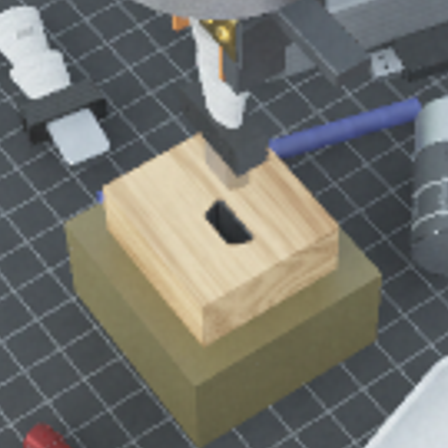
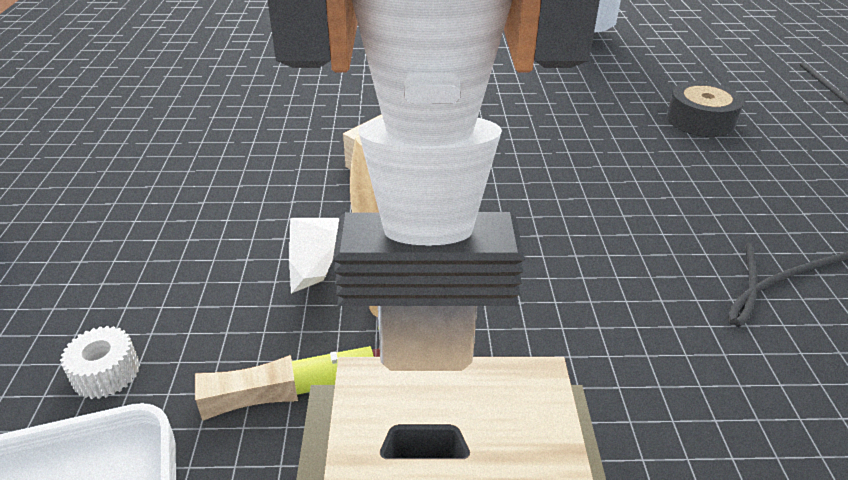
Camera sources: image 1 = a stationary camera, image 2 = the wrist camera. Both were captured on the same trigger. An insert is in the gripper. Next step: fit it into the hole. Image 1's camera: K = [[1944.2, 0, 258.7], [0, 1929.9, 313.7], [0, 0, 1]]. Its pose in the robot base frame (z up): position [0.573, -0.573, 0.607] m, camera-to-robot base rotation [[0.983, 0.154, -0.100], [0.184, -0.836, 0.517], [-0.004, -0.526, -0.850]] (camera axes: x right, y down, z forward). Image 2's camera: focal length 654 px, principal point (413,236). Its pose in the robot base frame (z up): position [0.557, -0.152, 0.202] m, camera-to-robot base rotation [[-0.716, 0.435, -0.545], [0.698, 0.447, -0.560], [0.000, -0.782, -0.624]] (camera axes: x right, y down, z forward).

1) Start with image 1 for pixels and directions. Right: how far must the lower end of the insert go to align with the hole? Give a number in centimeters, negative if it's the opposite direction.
0.00
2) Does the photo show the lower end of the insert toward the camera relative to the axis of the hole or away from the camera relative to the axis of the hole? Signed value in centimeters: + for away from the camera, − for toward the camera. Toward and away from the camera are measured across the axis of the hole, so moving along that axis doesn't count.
0.00
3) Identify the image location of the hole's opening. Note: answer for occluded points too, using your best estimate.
(227,224)
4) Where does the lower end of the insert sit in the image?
(225,174)
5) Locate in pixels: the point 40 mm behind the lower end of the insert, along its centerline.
(223,98)
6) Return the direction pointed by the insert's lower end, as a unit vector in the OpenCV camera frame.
[0.00, 0.52, 0.85]
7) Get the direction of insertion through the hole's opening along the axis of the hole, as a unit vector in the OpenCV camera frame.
[0.00, 0.53, 0.85]
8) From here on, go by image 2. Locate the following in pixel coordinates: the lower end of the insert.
(426,359)
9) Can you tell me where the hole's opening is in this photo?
(424,441)
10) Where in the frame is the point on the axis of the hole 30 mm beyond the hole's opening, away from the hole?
(426,355)
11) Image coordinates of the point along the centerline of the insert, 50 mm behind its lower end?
(429,148)
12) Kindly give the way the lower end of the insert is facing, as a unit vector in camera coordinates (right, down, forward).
[0.00, 0.78, 0.62]
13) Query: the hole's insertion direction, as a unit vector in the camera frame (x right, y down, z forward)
[0.00, 0.78, 0.62]
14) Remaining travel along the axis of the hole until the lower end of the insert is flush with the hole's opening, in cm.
2.86 cm
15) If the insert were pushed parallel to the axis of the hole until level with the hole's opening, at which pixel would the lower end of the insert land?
(424,441)
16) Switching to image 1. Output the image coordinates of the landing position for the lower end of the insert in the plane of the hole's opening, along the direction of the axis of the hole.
(227,224)
